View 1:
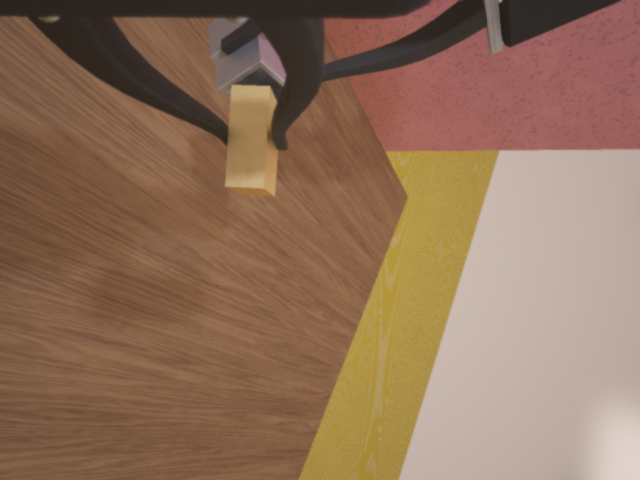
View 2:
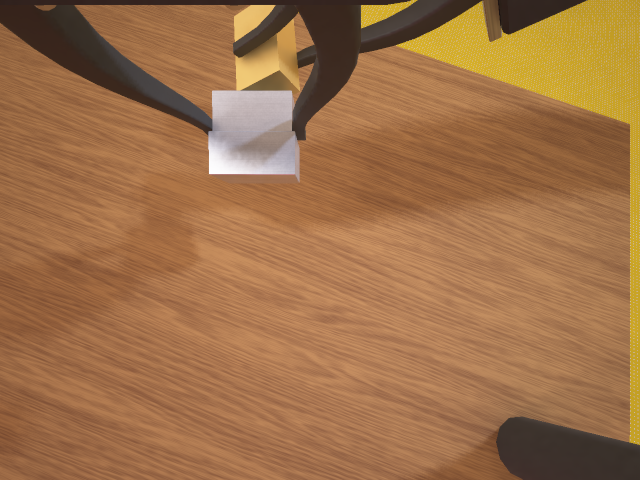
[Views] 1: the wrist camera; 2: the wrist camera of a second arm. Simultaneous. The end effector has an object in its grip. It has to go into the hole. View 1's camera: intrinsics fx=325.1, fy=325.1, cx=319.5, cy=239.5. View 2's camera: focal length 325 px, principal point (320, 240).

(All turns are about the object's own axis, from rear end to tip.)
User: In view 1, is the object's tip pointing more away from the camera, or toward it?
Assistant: Away
